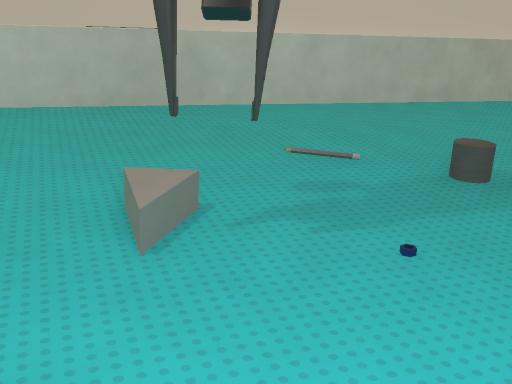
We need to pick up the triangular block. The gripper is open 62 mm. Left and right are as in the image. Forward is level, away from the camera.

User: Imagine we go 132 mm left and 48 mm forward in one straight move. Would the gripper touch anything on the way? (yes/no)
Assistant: no
